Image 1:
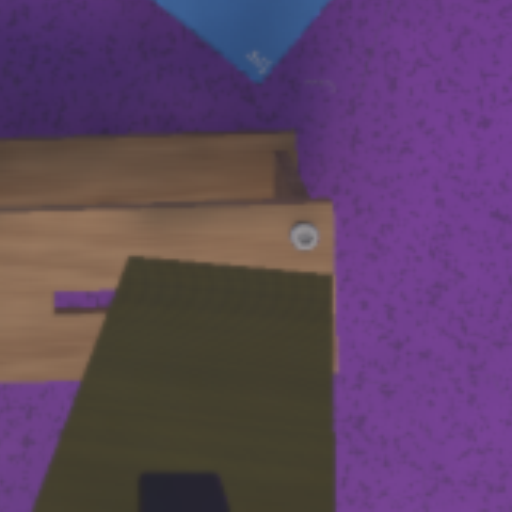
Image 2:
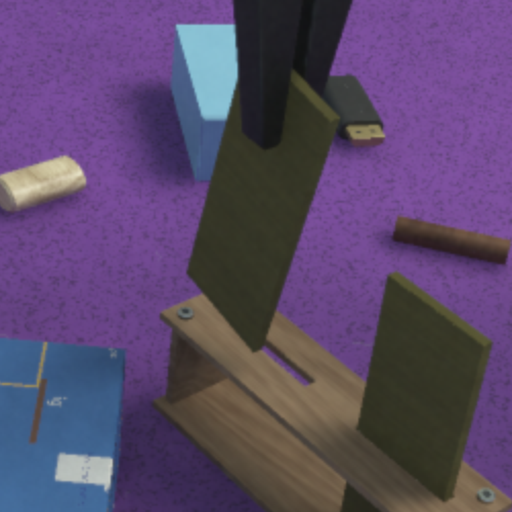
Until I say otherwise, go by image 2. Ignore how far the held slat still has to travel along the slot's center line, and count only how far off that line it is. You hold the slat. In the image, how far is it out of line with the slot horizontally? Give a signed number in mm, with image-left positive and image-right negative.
+16 mm
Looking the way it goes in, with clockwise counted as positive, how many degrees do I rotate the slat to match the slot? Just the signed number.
-2
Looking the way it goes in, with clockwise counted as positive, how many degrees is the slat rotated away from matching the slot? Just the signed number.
+2
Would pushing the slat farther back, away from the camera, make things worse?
Yes
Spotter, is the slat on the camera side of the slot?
No
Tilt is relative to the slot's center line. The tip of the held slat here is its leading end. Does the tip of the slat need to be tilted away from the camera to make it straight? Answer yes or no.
no
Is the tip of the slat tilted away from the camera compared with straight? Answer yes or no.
yes
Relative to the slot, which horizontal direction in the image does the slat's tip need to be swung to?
Right
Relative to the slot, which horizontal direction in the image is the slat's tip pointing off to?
Left
